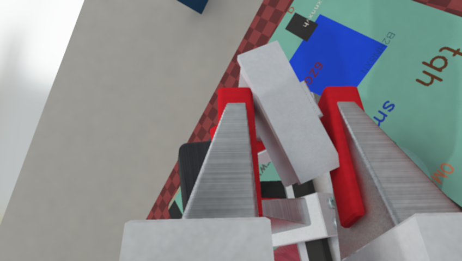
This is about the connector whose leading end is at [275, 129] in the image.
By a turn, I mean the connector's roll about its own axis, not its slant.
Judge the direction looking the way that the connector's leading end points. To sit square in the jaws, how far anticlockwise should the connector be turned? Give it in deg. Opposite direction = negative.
-23

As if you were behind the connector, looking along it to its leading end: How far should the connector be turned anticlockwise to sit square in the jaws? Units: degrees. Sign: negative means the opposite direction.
-23
